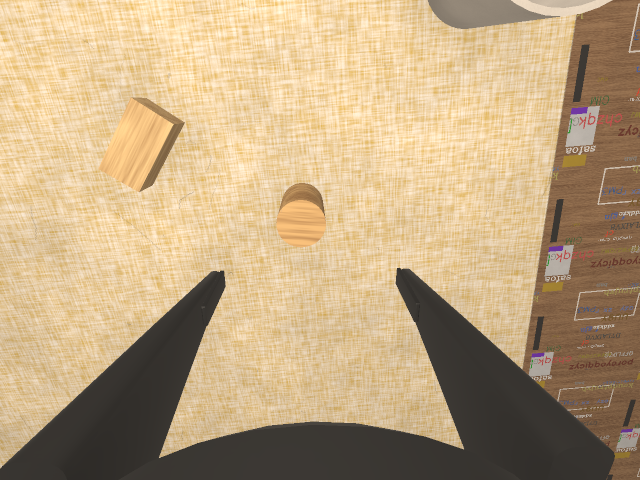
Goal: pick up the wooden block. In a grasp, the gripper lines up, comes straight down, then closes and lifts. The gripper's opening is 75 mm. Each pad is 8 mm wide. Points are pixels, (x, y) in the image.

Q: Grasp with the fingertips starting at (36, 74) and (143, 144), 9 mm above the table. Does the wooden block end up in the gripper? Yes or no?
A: No
